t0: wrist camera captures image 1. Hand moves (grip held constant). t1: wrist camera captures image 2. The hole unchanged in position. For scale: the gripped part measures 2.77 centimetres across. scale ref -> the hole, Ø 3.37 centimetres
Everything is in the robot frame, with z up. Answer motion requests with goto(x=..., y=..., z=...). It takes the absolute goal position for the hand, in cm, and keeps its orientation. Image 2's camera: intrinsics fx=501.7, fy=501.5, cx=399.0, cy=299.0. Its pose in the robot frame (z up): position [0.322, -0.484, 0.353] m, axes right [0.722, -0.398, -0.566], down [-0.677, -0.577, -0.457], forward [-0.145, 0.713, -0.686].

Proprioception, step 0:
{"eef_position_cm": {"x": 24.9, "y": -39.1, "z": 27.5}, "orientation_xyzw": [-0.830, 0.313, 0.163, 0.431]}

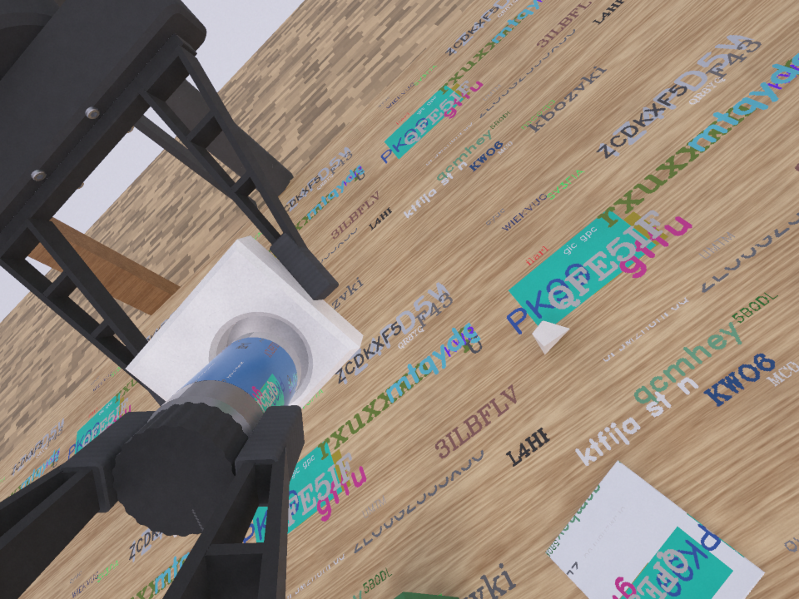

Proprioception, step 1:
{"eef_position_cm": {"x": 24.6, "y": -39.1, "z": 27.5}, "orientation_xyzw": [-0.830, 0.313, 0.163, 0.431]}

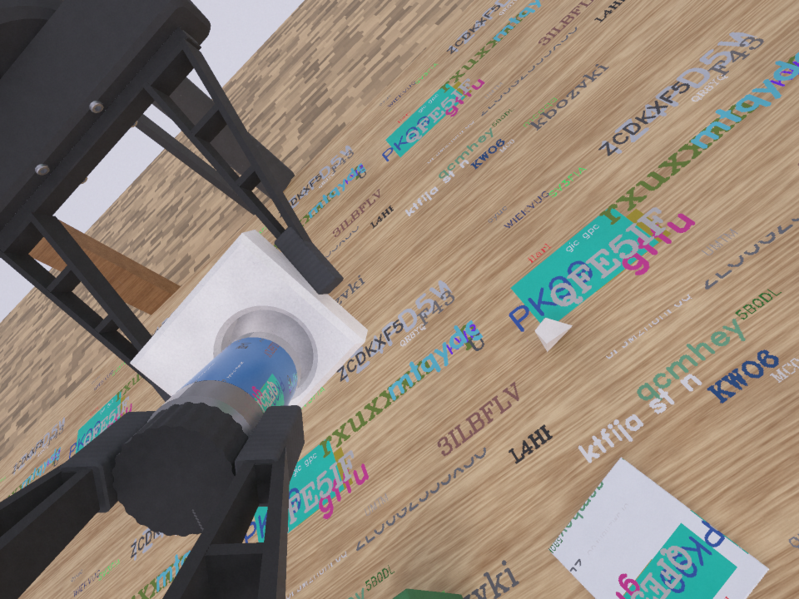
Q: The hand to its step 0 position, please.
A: goto(x=24.9, y=-39.1, z=27.5)

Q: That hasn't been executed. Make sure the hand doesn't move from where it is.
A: goto(x=24.6, y=-39.1, z=27.5)

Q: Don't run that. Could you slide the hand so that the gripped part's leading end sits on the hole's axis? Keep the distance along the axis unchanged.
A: goto(x=24.8, y=-39.0, z=27.7)
